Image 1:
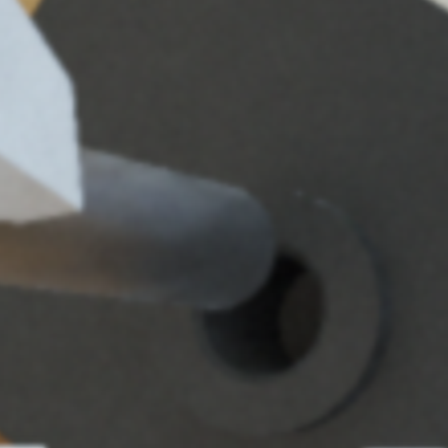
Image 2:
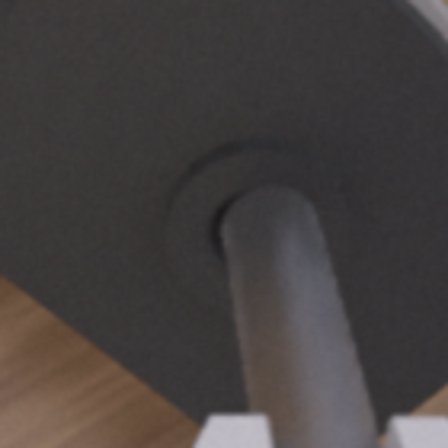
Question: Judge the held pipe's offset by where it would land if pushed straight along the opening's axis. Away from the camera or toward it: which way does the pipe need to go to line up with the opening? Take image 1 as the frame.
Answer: toward

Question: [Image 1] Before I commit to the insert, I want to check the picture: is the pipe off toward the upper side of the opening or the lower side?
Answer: It's off toward the upper side in the picture.

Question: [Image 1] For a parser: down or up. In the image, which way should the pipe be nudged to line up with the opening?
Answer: down
